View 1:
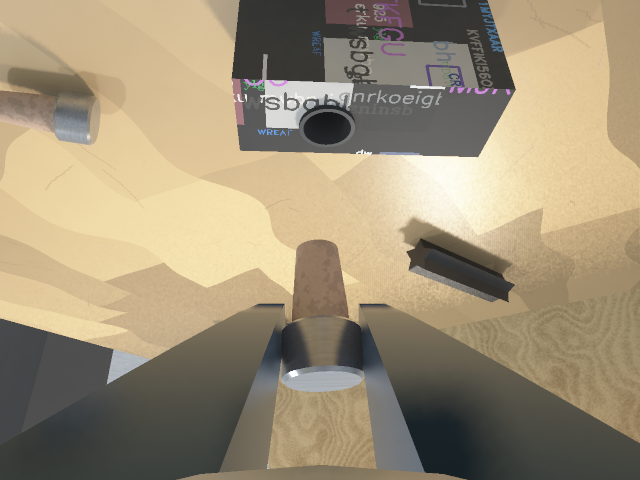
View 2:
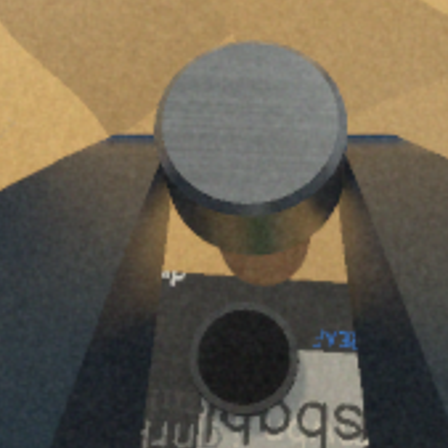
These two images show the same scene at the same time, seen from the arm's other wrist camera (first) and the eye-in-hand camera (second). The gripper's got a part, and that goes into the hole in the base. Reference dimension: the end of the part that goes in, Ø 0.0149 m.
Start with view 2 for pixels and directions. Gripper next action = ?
Move the part 4 mm left and 2 mm towards the camera. Then guide it straight in.
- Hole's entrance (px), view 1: (327, 129)
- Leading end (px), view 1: (317, 250)
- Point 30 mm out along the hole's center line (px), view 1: (330, 205)
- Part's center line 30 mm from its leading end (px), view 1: (322, 352)
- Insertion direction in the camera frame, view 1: [-0.02, -0.86, 0.50]
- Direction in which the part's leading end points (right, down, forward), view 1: [-0.05, -0.85, 0.53]
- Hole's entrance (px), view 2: (243, 356)
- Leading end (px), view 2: (264, 241)
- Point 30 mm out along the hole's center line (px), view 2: (237, 294)
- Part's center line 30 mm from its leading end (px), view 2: (253, 149)
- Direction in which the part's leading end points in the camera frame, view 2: [0.05, 0.56, 0.83]
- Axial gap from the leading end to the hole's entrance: 44 mm
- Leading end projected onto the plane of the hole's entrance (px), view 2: (268, 340)
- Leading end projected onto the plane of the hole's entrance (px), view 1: (314, 134)
